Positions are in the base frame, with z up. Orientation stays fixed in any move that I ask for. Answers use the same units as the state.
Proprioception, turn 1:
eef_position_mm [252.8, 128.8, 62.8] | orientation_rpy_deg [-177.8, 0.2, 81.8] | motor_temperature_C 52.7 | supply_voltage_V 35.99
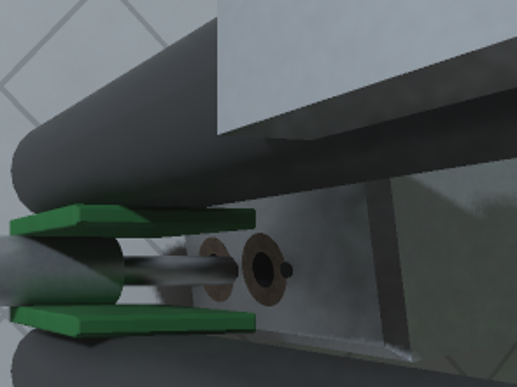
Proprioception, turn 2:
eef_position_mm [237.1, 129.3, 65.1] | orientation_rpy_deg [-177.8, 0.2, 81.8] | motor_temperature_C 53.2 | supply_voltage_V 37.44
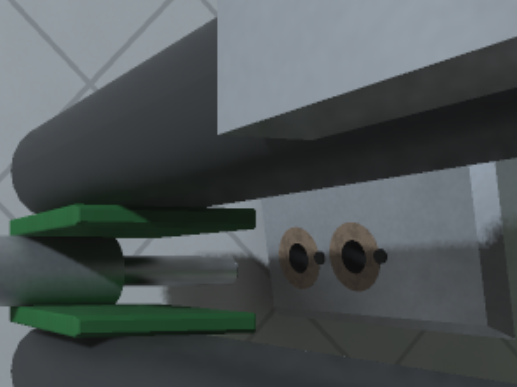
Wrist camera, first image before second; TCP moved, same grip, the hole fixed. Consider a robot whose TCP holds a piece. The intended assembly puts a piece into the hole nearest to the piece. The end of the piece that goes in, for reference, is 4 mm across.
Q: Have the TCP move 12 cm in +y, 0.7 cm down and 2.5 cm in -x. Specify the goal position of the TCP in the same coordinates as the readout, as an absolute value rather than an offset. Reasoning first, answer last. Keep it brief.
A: Now at [237.1, 129.3, 65.1]
Move by [-25.0, 120.0, -7.0]
x: 237.1 - 25.0 = 212.1
y: 129.3 + 120.0 = 249.3
z: 65.1 - 7.0 = 58.1
Final answer: [212.1, 249.3, 58.1]
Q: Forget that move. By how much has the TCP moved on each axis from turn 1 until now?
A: [-15.7, 0.5, 2.3]
